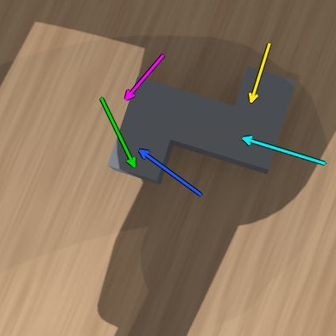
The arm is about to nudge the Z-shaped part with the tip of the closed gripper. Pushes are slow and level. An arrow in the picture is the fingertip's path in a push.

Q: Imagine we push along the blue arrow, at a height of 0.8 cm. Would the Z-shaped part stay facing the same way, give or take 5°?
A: No
